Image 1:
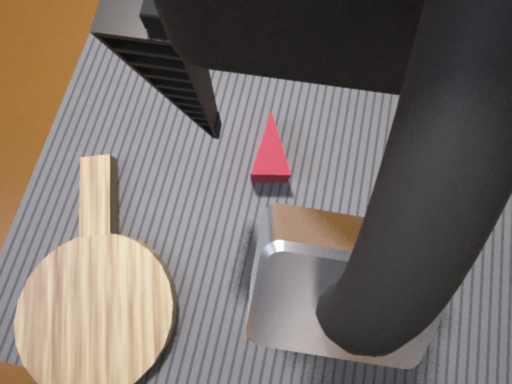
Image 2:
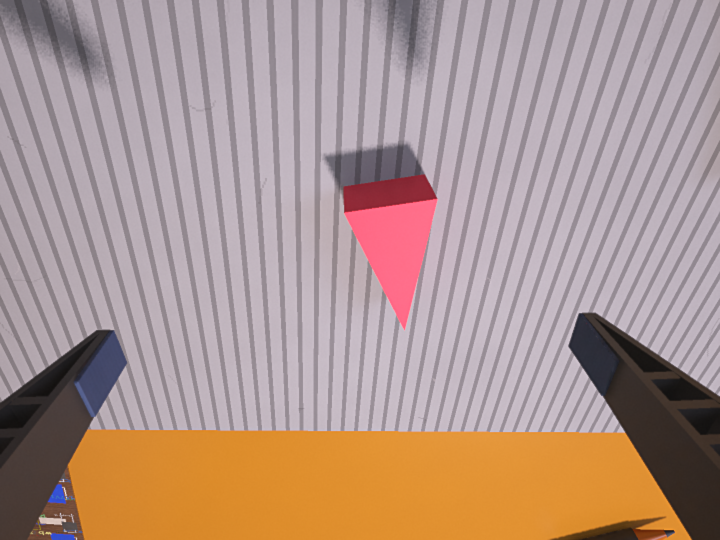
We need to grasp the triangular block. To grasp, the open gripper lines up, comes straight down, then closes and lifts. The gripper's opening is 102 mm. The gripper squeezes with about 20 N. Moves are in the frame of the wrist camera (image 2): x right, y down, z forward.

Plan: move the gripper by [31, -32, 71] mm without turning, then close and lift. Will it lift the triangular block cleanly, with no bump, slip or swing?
Yes.

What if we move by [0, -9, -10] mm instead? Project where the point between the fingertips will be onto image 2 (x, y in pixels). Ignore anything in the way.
[351, 303]

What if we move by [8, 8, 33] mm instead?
[377, 346]

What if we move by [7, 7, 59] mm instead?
[372, 331]

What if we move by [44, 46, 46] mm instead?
[484, 455]

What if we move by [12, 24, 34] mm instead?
[392, 398]

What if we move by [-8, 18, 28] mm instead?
[324, 383]

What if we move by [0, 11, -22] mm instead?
[347, 419]

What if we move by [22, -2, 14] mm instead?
[437, 321]
